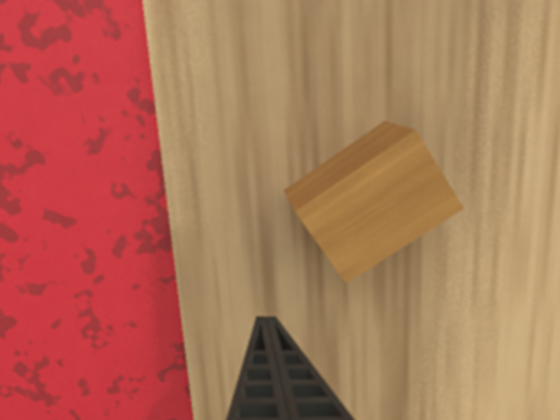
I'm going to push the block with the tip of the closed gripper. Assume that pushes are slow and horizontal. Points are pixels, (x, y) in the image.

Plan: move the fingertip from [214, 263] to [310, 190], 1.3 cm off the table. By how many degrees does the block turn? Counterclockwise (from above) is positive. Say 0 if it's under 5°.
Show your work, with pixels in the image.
In the image, it goes mostly right.
The center of mass is at [366, 198].
The push's line passes above the center of mass.
Pushing right, above the center of mass, turns it clockwise.
Answer: -23
